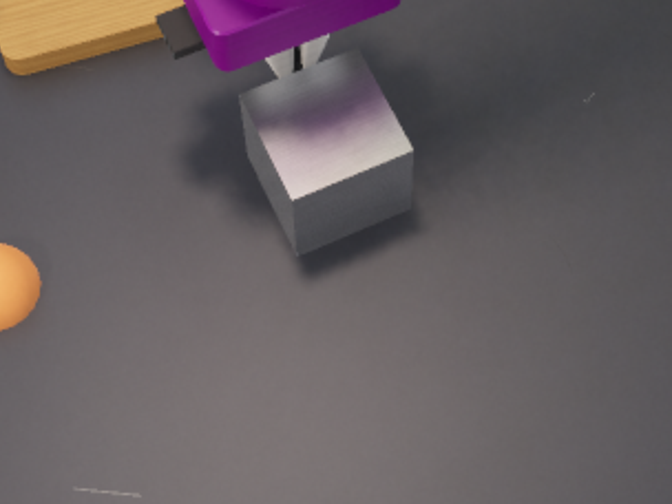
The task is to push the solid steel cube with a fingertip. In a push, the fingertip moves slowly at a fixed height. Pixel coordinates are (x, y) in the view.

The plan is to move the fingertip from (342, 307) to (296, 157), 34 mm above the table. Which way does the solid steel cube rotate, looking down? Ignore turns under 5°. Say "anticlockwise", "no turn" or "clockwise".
clockwise
